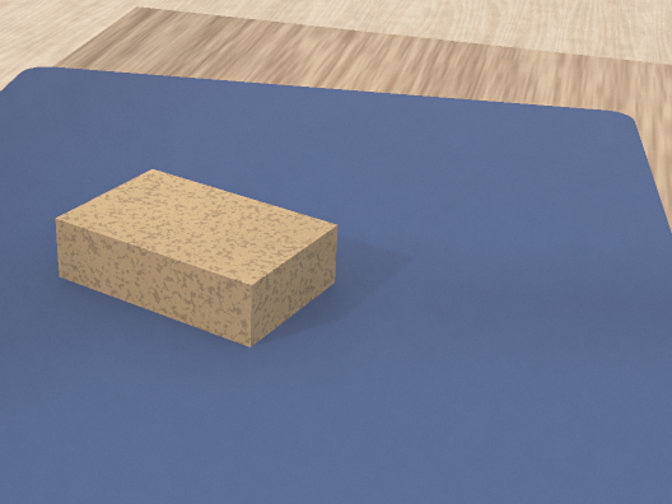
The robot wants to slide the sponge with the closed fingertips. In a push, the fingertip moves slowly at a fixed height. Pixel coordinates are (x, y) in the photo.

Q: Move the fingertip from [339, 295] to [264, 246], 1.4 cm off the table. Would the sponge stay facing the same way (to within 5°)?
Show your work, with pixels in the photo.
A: In the photo, it goes mostly left.
The center of mass is at [197, 251].
The push's line passes above the center of mass.
Pushing left, above the center of mass, turns it counterclockwise.
Answer: No.
